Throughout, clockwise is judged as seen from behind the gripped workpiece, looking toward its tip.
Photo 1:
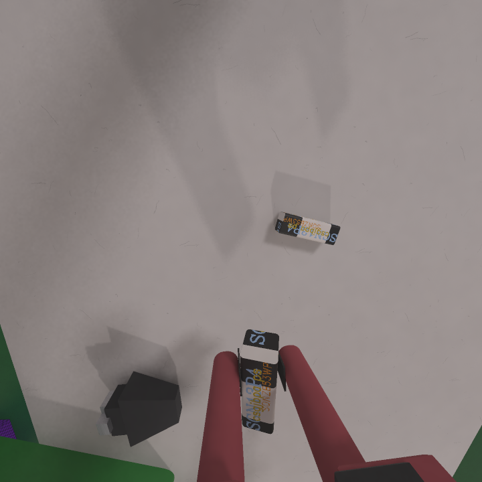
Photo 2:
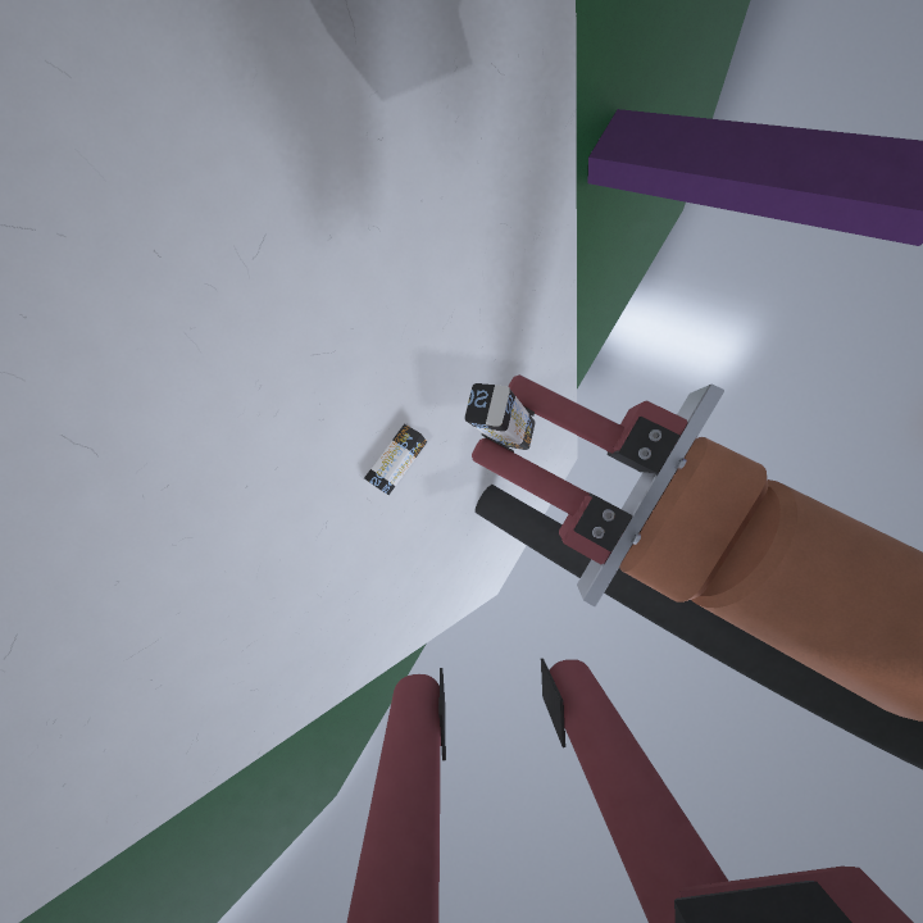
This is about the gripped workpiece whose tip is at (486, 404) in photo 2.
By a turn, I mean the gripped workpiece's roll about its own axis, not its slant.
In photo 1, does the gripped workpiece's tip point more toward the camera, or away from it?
Away
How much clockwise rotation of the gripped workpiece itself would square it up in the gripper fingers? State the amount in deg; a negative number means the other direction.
-17
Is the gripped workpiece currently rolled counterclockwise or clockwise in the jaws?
Clockwise
